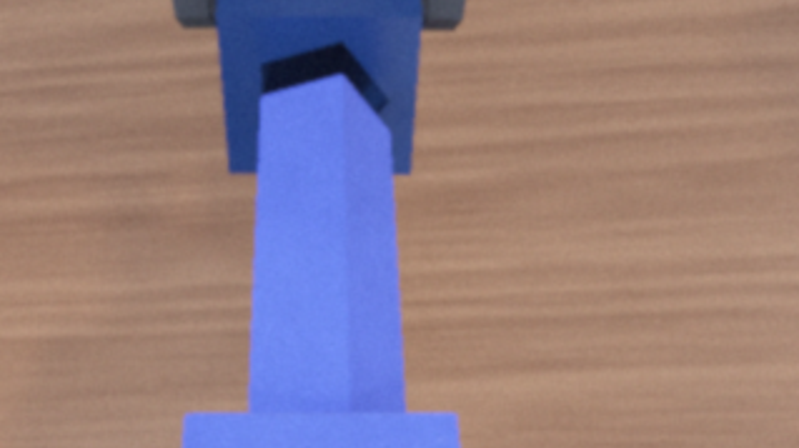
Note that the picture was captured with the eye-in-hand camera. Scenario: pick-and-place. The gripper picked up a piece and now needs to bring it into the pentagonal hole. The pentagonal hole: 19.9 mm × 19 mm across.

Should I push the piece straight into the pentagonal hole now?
Yes. It's lined up and straight, so guide it straight in.

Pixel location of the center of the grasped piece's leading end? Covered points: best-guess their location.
(319, 126)

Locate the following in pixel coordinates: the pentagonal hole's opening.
(319, 100)

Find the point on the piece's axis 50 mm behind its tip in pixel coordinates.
(321, 390)

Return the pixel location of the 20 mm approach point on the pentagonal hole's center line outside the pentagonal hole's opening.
(320, 191)

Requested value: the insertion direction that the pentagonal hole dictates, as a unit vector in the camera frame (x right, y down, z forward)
[-0.02, -0.82, 0.58]

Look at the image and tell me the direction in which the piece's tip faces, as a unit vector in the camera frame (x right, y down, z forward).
[-0.02, -0.82, 0.58]

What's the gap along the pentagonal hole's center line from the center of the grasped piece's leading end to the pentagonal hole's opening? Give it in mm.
6 mm

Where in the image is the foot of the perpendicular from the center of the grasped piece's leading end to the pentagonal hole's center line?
(319, 126)

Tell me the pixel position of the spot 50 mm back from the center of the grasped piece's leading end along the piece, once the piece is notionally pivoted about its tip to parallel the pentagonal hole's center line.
(321, 390)
